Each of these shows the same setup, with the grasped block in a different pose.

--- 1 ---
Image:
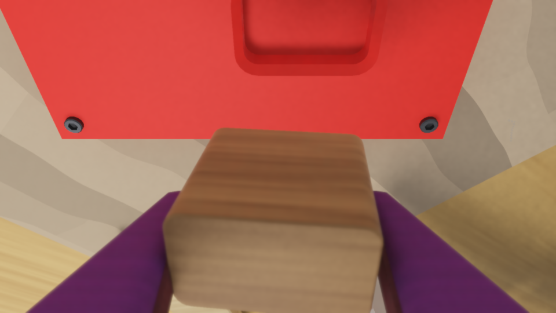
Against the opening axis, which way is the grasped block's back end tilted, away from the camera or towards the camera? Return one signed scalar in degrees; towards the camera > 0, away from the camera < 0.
15
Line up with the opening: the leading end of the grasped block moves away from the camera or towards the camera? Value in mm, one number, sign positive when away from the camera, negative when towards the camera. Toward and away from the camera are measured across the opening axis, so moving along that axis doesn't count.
-13
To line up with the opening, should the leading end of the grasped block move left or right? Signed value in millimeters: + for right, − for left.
6
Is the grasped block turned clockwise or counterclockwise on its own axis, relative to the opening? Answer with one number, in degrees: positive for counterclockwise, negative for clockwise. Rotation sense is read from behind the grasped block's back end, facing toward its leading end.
0
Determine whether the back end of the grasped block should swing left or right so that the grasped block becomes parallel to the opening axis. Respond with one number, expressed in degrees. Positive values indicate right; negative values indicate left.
4
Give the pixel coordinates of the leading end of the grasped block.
x=286, y=169

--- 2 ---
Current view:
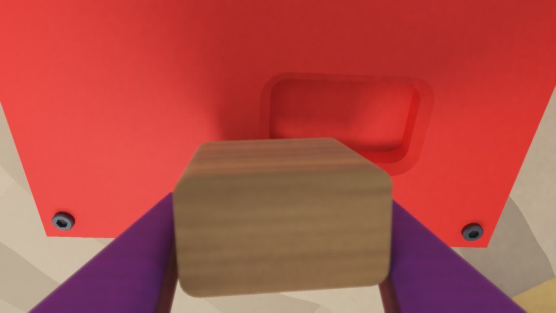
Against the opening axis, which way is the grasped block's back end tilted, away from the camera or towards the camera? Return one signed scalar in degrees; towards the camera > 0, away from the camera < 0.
19
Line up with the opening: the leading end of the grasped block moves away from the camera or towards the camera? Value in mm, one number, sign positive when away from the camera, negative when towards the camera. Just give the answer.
-5
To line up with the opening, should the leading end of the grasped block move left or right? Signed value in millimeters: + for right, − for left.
16
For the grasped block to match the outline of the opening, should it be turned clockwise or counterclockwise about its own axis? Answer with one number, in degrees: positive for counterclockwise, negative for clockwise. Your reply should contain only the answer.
-2
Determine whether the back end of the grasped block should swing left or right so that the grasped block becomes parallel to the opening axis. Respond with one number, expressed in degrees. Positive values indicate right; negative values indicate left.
-8
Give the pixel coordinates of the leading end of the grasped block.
x=270, y=181

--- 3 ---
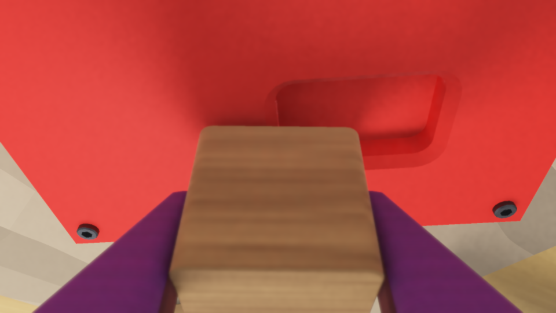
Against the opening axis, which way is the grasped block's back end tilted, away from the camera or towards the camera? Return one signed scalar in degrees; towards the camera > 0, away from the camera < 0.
-2
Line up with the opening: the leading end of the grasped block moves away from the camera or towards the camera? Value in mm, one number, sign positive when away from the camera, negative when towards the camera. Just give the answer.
-3
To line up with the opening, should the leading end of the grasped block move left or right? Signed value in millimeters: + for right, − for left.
15
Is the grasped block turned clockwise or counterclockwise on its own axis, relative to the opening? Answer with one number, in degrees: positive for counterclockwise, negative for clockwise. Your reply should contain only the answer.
-4
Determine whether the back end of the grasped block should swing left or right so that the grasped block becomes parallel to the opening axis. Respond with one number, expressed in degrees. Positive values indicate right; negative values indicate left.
2
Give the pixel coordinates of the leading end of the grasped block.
x=278, y=158

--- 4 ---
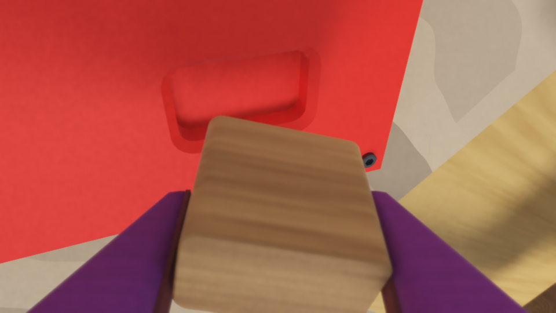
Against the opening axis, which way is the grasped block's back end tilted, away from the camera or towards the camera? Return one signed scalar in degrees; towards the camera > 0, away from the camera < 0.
11
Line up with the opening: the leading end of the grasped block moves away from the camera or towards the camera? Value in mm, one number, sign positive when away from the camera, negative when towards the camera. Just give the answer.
-3
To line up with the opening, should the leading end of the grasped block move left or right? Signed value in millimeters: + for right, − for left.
0
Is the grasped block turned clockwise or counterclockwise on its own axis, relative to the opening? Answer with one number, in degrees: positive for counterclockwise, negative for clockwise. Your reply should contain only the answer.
-13
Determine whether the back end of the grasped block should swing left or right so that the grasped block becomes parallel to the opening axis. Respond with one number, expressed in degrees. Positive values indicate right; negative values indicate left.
17
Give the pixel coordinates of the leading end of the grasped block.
x=278, y=163

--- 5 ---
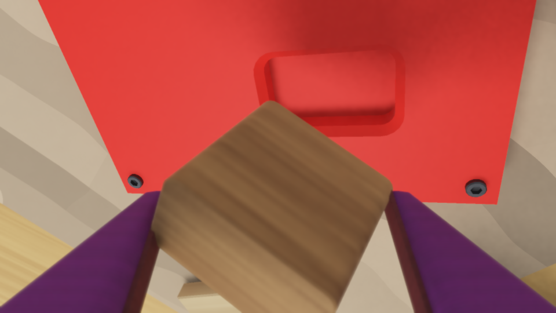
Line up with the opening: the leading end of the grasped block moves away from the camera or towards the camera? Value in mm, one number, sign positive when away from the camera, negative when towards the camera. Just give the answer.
-3
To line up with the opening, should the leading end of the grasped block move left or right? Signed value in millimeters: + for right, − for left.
-1
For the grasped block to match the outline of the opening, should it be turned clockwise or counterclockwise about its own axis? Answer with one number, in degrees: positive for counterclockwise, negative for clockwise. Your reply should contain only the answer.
32
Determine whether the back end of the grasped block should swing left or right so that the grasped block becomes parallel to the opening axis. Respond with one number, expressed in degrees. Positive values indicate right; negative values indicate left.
15
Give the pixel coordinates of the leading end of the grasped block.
x=312, y=168

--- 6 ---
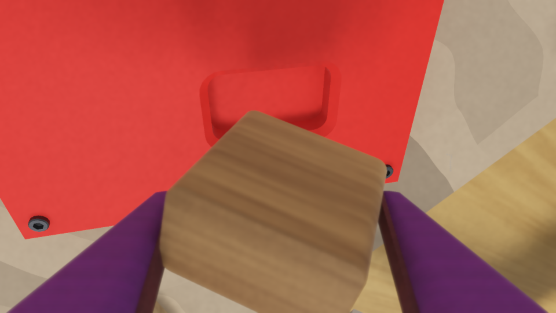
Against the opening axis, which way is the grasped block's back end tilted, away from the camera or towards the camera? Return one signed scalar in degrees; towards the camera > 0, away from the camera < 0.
20
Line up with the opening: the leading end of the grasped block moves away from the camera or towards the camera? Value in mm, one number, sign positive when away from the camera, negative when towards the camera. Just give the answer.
2
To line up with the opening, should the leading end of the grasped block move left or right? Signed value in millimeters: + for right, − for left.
-1
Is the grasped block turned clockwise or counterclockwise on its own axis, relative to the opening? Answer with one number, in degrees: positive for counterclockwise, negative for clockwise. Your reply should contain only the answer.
-15
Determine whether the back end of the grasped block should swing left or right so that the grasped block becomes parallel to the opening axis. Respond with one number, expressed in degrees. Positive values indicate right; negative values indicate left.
26
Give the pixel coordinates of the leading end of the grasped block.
x=304, y=169

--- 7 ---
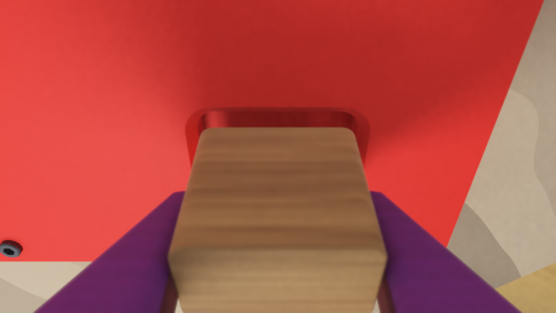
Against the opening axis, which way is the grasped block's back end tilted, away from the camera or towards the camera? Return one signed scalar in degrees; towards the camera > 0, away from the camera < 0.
0
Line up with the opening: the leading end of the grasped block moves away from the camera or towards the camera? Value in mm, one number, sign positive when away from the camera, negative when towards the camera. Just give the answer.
0
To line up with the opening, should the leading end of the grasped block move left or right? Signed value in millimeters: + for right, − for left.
0
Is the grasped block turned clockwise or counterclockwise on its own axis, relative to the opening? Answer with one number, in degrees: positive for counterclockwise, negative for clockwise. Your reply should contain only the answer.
0
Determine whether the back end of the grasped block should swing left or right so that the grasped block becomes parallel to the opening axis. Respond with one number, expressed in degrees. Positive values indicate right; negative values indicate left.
0
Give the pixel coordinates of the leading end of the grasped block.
x=277, y=163

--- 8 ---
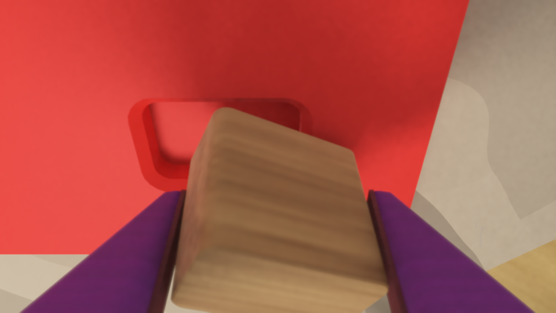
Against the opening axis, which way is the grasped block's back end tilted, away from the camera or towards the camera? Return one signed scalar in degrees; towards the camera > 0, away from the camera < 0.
-6
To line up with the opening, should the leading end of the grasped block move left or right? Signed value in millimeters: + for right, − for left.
-10
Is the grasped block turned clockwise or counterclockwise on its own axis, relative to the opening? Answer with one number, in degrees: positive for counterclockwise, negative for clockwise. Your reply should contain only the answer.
-26
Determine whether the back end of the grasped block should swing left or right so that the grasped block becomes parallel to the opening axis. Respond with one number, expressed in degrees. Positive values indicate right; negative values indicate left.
-4
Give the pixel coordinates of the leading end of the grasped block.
x=273, y=159
